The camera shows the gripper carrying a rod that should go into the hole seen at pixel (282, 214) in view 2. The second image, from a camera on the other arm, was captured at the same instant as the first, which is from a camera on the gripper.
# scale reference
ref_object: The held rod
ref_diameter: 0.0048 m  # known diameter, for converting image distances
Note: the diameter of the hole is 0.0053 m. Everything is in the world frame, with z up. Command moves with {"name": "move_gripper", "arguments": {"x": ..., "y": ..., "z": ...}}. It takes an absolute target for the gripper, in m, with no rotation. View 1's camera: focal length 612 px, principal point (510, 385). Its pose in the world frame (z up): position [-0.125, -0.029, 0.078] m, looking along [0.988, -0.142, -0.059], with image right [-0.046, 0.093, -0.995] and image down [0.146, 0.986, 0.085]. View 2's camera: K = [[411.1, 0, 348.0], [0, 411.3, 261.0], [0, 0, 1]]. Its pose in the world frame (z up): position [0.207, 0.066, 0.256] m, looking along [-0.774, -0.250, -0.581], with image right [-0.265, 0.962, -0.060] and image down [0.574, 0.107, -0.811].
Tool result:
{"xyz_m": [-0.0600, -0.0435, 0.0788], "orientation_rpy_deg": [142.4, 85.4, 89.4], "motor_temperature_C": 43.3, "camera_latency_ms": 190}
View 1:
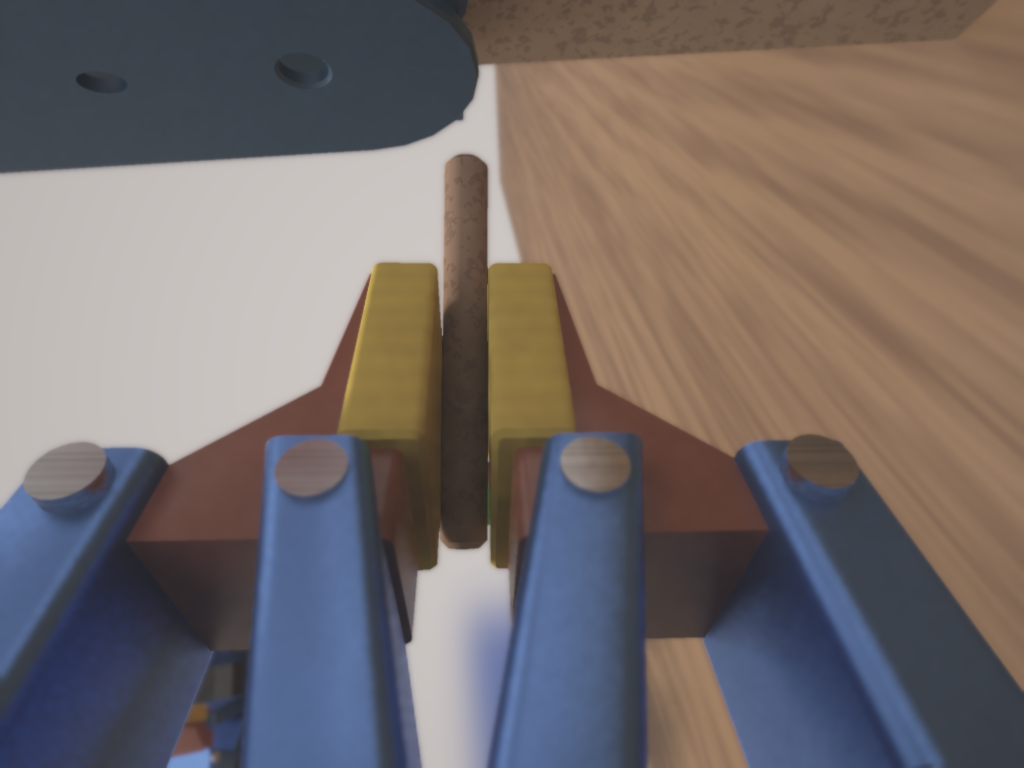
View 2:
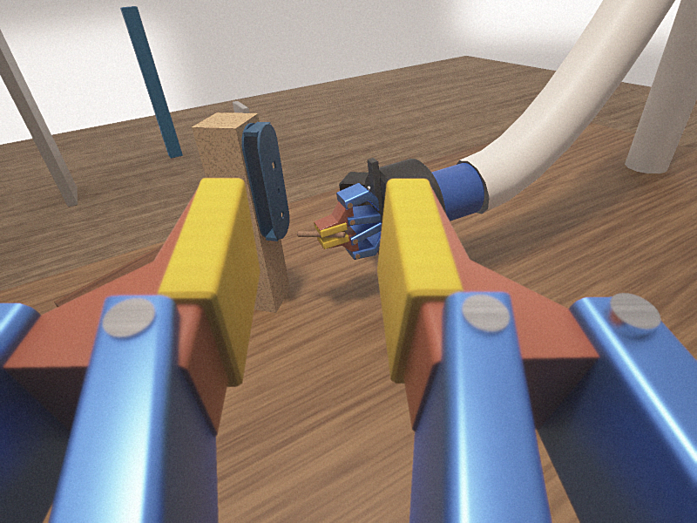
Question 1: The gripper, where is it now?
[-0.0600, -0.0435, 0.0788]

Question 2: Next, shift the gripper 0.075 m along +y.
{"name": "move_gripper", "arguments": {"x": -0.0600, "y": 0.0315, "z": 0.0788}}
